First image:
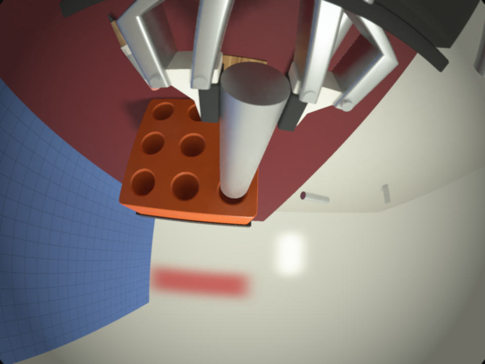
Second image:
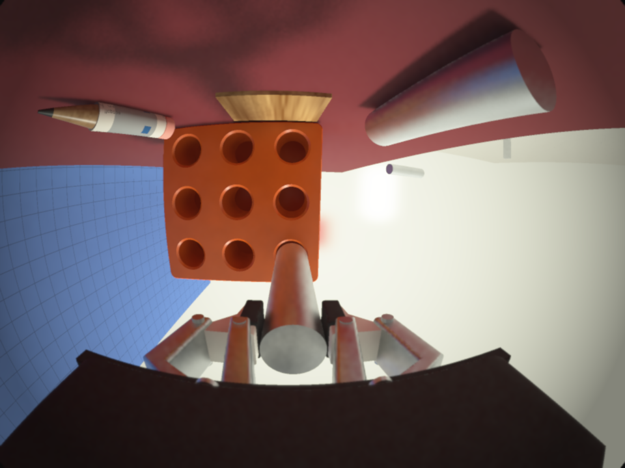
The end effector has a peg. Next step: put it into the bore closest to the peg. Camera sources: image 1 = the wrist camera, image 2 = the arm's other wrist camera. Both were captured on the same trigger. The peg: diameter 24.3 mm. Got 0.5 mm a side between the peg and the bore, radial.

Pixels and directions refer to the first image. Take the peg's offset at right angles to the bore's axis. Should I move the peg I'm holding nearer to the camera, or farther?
I should move it nearer.
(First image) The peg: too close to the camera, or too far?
Too far
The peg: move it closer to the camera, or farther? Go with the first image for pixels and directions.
Closer
